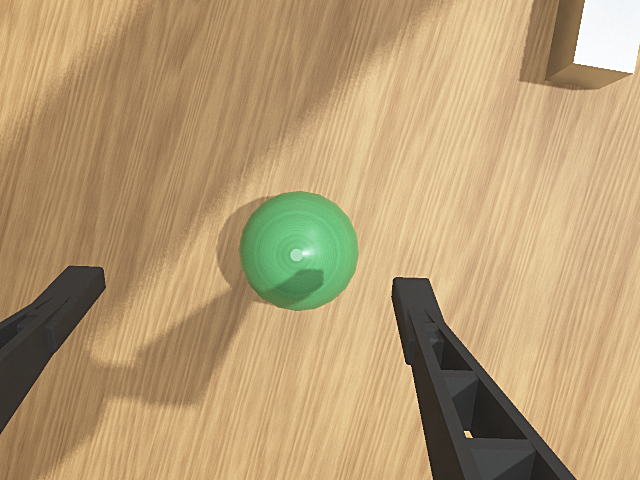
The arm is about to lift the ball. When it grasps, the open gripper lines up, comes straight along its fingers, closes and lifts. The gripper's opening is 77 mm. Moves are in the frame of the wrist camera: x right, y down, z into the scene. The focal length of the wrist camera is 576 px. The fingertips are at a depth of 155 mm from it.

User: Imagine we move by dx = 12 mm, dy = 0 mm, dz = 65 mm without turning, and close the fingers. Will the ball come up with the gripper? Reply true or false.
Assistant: false

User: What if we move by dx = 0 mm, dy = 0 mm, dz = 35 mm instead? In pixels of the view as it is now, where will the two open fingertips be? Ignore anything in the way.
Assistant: (145, 270) and (378, 279)

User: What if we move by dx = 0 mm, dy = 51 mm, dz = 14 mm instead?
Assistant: (123, 448) and (385, 457)

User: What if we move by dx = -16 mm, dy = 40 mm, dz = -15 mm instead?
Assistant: (18, 447) and (334, 457)

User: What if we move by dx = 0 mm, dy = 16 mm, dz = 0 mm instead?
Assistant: (105, 337) and (391, 347)

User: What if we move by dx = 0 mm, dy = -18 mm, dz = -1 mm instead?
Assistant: (103, 209) and (392, 220)

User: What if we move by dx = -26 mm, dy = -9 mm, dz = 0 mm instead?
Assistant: (8, 242) and (294, 252)

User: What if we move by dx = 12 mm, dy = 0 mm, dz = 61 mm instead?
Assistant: (199, 267) and (404, 274)
